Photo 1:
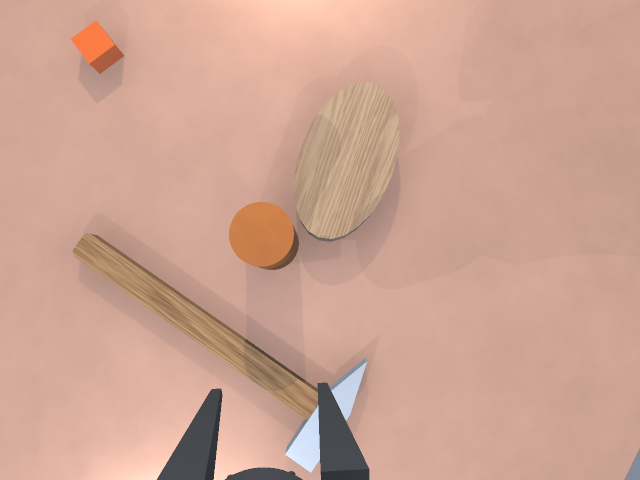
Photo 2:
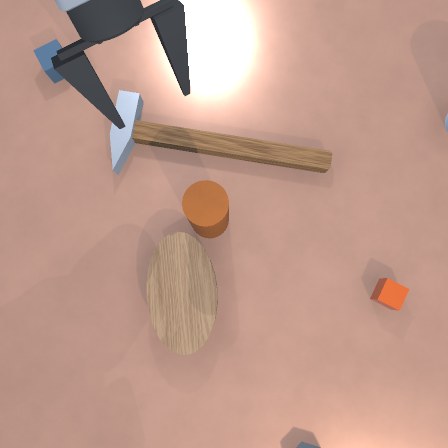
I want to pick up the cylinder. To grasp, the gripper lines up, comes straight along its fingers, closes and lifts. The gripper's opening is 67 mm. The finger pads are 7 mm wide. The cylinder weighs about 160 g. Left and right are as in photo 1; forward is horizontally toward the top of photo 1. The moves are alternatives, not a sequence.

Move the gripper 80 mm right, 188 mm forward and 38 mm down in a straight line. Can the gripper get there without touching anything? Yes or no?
No

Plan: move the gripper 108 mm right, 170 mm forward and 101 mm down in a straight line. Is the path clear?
No.

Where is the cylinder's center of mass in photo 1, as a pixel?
[267, 239]

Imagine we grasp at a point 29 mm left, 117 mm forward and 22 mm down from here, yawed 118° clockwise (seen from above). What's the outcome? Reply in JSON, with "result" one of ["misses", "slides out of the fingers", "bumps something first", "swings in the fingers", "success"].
{"result": "slides out of the fingers"}

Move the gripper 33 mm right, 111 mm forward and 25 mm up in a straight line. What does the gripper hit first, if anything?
Nothing

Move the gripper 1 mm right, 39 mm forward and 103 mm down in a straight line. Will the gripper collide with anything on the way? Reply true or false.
true

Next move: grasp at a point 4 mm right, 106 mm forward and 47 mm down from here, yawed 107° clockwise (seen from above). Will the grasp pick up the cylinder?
Yes

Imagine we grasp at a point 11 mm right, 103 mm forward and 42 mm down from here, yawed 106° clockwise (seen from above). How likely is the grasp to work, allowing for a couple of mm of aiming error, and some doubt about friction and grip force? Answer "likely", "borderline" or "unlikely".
likely

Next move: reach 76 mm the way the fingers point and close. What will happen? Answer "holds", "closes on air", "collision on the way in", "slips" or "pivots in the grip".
closes on air

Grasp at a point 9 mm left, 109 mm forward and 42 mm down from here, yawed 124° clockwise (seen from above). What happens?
It's held firmly, and lifts cleanly.
